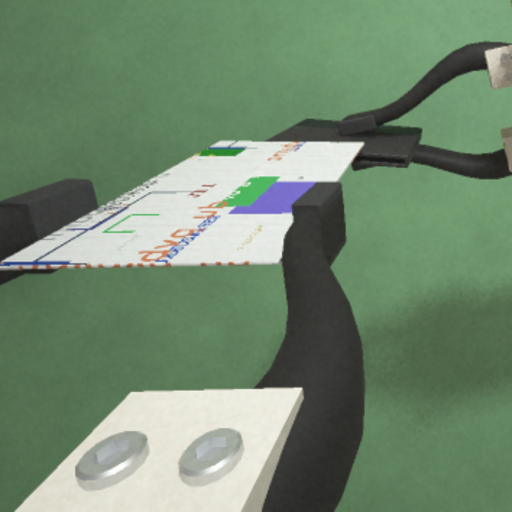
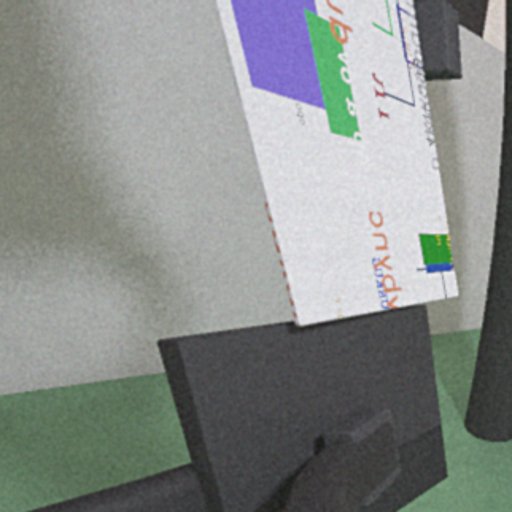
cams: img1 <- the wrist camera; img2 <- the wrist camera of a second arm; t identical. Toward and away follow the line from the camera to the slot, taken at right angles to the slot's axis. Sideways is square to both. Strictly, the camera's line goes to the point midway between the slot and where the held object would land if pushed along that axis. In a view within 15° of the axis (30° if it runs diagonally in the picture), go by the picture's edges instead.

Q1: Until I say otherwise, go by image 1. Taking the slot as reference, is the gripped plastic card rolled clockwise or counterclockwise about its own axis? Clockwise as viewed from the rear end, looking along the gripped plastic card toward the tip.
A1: Counterclockwise
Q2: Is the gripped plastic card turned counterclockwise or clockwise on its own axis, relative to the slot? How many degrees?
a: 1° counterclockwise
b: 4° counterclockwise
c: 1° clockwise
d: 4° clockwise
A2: b
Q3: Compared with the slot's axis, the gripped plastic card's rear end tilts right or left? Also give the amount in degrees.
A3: 1° right
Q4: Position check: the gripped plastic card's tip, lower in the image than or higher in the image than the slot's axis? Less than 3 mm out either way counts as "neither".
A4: Higher
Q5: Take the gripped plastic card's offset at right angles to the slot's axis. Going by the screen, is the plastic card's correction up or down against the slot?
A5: The correction is down on the screen.
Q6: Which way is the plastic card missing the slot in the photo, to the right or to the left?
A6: It's missing it to the left.
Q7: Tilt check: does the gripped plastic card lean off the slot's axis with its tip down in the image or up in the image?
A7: Up
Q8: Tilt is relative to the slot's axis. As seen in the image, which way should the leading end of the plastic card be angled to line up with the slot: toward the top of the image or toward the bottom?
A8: bottom
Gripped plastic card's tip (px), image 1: [293, 142]
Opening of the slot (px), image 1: [334, 156]
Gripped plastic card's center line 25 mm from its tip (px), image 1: [266, 164]
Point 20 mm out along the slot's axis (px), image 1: [317, 172]
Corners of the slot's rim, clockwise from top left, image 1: [262, 149], [403, 159], [403, 164], [263, 154]
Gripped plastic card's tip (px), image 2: [394, 307]
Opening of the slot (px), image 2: [325, 317]
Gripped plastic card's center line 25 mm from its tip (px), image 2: [373, 199]
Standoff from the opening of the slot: 1 mm
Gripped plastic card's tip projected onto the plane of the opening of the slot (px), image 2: [395, 310]
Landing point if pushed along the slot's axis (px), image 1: [294, 142]
